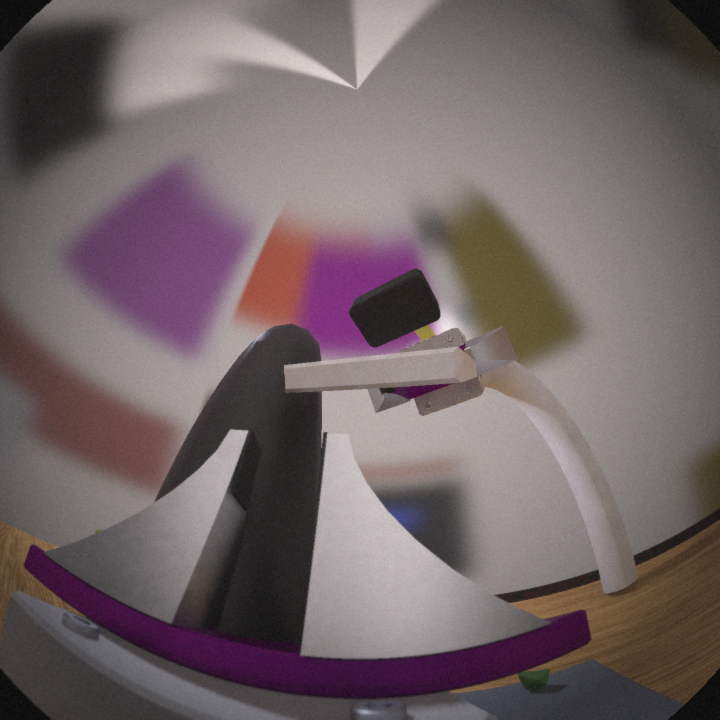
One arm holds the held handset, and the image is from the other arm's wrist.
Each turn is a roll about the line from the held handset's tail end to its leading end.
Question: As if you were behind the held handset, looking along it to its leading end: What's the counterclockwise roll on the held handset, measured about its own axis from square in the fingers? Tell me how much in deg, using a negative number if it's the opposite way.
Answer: 16
